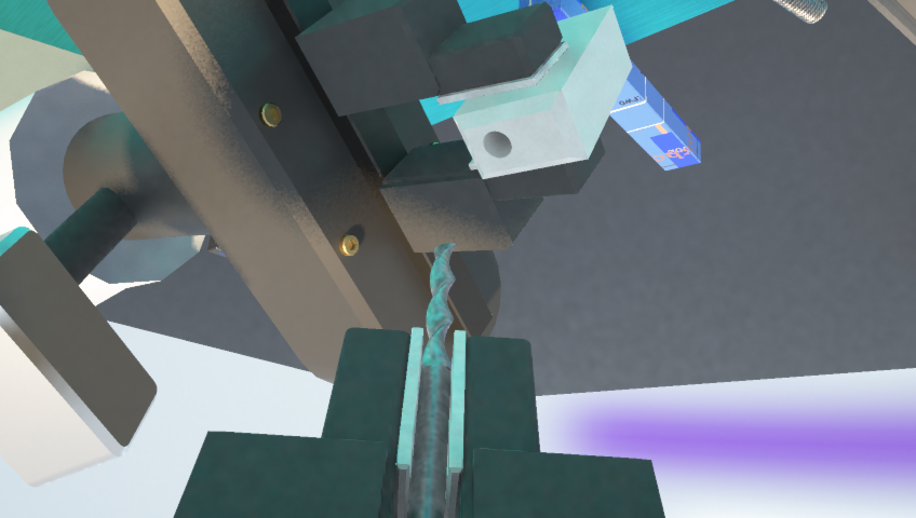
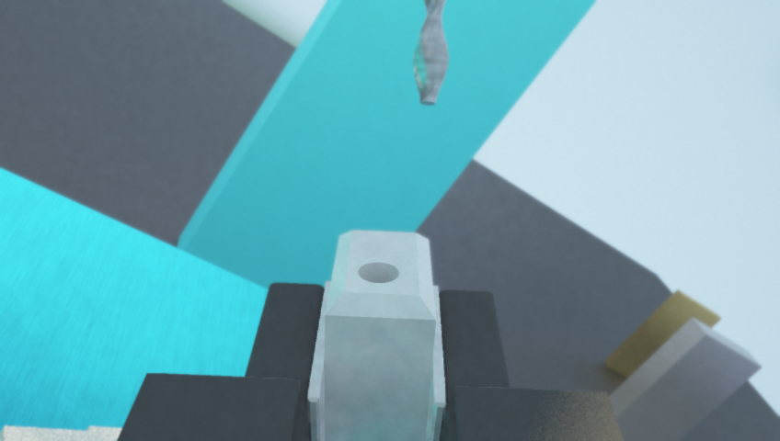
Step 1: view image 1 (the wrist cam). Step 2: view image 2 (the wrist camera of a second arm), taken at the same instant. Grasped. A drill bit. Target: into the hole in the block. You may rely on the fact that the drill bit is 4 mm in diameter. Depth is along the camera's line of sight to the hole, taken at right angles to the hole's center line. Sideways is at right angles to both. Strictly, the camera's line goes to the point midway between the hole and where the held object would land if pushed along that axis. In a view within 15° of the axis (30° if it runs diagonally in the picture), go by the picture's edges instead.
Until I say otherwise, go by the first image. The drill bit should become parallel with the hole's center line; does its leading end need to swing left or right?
right
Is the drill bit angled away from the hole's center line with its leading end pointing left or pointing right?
left
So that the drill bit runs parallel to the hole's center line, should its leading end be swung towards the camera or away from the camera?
towards
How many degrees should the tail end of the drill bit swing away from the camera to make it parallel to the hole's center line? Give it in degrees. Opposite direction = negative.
16
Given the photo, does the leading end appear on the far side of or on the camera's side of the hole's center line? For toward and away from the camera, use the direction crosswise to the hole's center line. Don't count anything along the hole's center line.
far side
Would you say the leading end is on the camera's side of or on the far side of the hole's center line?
far side
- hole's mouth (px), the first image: [497, 144]
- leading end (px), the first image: [444, 248]
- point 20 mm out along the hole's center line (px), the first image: [456, 208]
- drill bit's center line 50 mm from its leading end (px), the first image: [427, 498]
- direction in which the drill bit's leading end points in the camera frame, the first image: [0.02, -0.55, 0.83]
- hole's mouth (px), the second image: [378, 272]
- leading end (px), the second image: [427, 103]
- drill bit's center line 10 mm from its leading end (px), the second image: [434, 14]
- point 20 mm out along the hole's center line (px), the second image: [384, 128]
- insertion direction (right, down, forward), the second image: [-0.04, 0.90, 0.43]
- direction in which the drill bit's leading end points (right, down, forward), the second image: [-0.07, 1.00, 0.06]
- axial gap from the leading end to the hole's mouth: 24.0 mm
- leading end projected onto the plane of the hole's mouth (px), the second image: [414, 284]
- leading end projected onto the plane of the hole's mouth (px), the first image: [494, 169]
